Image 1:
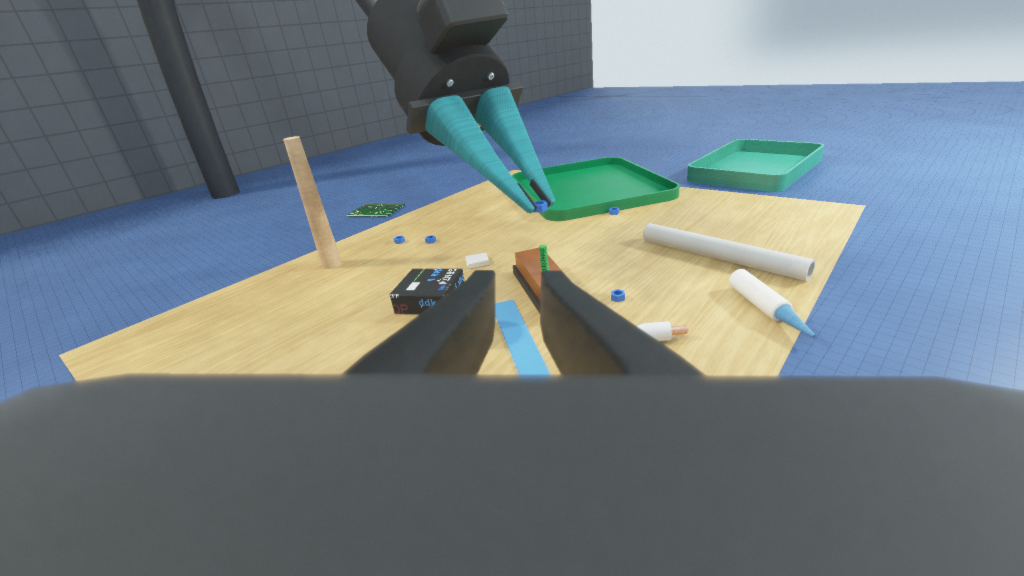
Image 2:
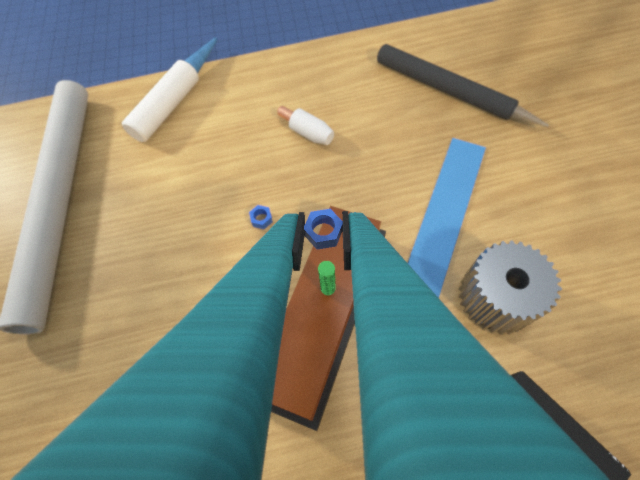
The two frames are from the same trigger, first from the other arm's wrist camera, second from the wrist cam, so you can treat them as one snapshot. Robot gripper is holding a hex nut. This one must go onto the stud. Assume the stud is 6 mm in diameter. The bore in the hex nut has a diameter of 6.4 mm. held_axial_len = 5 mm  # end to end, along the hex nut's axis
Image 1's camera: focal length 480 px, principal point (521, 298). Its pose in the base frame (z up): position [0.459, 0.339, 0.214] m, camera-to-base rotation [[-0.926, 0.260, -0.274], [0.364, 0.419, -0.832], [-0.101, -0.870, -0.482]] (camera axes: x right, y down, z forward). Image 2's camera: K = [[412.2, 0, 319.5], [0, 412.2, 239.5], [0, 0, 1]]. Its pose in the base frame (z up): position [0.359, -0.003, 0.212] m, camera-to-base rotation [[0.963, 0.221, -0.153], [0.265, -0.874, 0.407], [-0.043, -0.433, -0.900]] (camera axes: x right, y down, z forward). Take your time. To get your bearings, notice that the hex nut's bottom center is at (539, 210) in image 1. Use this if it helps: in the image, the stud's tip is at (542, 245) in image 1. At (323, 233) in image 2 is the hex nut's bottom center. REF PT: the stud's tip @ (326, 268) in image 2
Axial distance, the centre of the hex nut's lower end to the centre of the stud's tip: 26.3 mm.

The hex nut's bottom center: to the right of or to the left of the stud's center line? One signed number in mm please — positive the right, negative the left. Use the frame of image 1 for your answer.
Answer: +0.1
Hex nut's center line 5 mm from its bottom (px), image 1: (539, 203)
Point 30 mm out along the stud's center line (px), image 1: (539, 205)
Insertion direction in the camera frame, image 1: [0.10, 0.87, 0.48]
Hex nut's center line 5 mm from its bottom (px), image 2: (323, 225)
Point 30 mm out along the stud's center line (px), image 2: (323, 228)
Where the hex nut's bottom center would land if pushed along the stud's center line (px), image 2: (326, 267)
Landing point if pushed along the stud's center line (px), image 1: (543, 245)
